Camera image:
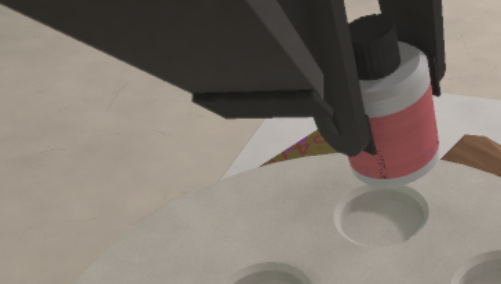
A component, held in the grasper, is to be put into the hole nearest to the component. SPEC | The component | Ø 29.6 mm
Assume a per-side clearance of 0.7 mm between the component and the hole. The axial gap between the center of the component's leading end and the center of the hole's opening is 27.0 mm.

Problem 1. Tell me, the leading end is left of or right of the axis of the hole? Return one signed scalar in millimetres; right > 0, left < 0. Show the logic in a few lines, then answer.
Leading end at [395, 160], hole at [380, 212]
Gap along the axis ≈ 27.0 mm
Pushed straight in, it lands at [399, 220]
Its miss has a component of 17.9 px right
Scale that way ≈ 2.77 px/mm
Offset = 17.9 / 2.77 = 6.5 mm
Final answer: 6.5
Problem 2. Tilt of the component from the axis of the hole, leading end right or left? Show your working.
Leading end at [395, 160]
30 mm back along its center line: [379, 83]
If it were straight, that would be at [390, 80]
The difference has a component of 11.1 px left
At about 3.39 px/mm, that's 11.1 / 3.39 = 3.3 mm
Its back end leans asin(3.3 / 30) = 6° that way, so its leading end points right
Final answer: right
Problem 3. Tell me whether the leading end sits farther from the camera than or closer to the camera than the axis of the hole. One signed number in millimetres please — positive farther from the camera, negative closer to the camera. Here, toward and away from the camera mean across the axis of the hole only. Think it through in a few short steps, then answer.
Leading end at [395, 160], hole at [380, 212]
Gap along the axis ≈ 27.0 mm
Pushed straight in, it lands at [399, 220]
Its miss has a component of 9.2 px closer to the camera
Scale that way ≈ 1.87 px/mm
Offset = 9.2 / 1.87 = 4.9 mm
Final answer: -4.9
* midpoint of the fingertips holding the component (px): [385, 116]
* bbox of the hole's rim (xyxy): [339, 185, 423, 242]
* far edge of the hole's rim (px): [379, 185]
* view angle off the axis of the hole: 48°
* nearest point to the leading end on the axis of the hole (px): [375, 153]
